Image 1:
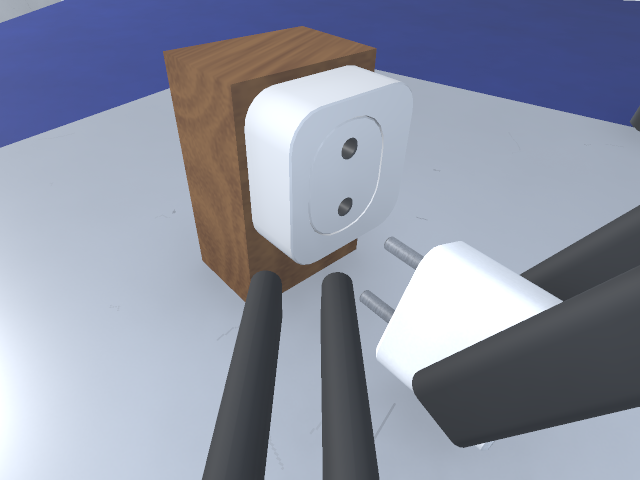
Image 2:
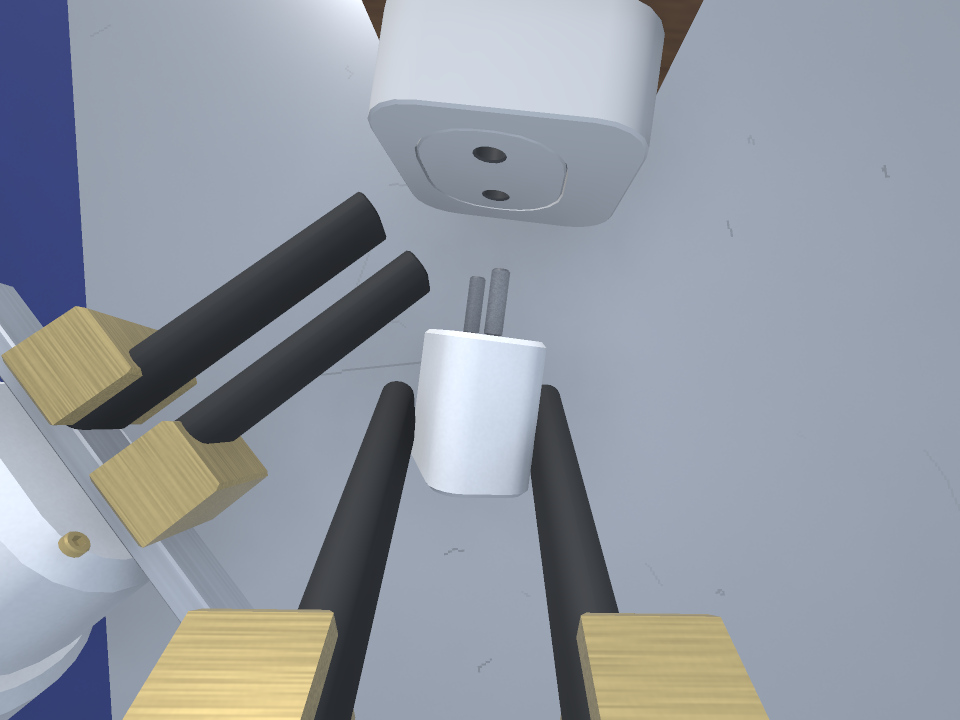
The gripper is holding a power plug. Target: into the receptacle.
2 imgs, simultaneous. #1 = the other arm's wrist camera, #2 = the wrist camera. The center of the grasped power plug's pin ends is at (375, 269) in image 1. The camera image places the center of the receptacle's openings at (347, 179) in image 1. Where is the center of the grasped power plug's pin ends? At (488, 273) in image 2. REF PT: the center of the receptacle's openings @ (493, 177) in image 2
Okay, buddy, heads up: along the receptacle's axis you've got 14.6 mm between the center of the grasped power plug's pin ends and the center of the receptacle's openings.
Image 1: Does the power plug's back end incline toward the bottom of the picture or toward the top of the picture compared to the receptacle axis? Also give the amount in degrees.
Down, 1°

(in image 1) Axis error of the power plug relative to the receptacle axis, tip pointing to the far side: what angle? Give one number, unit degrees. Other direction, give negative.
-2

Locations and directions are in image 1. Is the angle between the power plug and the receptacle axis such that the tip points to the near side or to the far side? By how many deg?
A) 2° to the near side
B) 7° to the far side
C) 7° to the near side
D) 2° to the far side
A

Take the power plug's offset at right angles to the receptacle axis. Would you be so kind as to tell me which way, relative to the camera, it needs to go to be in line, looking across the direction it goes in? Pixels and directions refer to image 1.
Toward the camera

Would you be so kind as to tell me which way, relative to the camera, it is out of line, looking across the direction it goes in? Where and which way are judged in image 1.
Away from the camera

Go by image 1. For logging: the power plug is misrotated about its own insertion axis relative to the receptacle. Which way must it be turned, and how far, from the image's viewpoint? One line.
counterclockwise 23 degrees

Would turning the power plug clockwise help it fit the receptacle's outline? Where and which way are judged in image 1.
No.

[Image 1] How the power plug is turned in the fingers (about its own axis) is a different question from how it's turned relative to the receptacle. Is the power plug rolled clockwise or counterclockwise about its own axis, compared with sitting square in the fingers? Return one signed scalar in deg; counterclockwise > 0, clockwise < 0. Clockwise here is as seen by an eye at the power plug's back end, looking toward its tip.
-17

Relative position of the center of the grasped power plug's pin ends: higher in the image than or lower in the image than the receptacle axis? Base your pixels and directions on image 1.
Lower

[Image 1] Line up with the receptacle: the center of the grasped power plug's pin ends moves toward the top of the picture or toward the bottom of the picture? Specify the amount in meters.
Up, 0.0178 m

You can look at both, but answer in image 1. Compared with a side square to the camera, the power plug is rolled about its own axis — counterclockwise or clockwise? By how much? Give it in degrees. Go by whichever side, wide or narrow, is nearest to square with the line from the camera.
Counterclockwise, 26°
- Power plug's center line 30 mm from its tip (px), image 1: (460, 331)
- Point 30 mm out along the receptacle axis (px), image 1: (433, 227)
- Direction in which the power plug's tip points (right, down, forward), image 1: [-0.68, -0.51, 0.53]
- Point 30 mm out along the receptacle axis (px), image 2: (471, 325)
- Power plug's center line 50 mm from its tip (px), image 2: (464, 467)
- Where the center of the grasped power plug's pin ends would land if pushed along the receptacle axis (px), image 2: (497, 217)
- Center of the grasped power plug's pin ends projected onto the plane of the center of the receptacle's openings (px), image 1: (341, 245)
